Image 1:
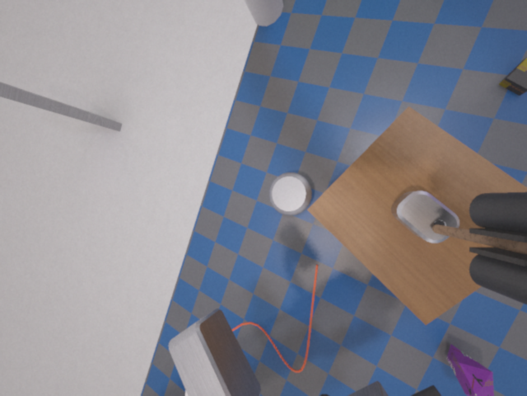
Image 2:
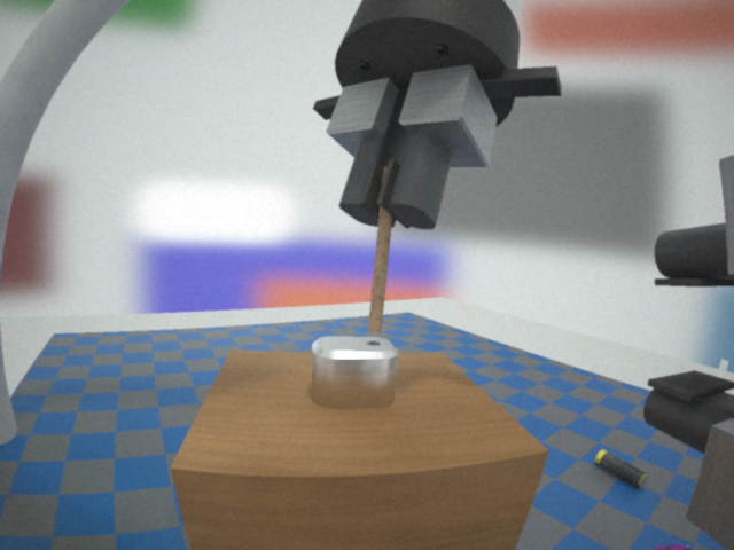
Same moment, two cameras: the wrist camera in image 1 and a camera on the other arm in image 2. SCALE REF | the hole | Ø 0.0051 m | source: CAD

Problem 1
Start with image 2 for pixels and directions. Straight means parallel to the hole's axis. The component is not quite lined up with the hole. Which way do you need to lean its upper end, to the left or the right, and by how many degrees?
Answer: To the left, 2°
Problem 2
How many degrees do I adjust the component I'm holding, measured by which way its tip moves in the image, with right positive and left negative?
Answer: 2°
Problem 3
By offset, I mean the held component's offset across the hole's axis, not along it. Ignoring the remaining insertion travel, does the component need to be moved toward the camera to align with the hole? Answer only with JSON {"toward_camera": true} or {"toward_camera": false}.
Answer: {"toward_camera": false}
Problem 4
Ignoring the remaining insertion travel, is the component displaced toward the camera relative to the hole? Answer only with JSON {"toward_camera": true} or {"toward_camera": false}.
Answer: {"toward_camera": true}
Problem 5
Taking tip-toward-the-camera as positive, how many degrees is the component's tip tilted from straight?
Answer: 6 degrees
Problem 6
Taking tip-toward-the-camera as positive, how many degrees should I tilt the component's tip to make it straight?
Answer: -6 degrees
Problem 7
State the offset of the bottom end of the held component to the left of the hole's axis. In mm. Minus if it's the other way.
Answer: +0.1
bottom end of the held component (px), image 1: x=437, y=229
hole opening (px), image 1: x=439, y=225
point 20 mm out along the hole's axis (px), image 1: x=456, y=229
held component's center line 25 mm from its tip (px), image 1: x=467, y=235
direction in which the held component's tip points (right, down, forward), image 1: [0.25, 0.04, 0.97]
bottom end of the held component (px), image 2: x=374, y=332
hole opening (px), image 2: x=373, y=343
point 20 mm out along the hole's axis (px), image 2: x=377, y=287
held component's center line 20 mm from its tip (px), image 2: x=380, y=274
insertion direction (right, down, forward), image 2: [-0.06, 0.99, 0.12]
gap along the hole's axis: 5.0 mm
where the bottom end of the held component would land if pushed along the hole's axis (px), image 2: x=373, y=345
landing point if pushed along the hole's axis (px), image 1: x=433, y=227
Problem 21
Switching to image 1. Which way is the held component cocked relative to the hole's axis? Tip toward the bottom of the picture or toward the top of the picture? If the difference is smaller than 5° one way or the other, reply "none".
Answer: none
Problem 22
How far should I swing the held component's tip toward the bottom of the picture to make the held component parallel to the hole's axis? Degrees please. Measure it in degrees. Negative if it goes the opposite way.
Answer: -4
